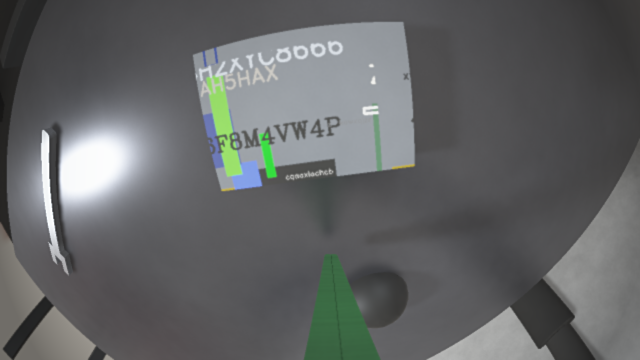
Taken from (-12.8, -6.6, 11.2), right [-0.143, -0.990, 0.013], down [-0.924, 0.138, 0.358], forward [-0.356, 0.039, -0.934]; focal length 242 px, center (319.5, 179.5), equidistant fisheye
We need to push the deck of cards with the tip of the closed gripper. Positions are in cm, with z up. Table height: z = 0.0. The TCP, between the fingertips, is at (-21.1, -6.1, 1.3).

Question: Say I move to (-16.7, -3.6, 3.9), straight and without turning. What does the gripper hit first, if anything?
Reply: Nothing

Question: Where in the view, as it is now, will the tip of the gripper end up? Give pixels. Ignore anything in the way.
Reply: (248, 219)

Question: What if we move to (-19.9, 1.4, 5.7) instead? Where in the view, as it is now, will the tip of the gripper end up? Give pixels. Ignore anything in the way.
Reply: (161, 308)

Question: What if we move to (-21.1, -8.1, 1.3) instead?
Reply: (367, 252)

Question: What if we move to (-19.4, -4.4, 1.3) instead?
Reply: (292, 236)

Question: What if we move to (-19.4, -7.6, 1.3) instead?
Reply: (356, 228)
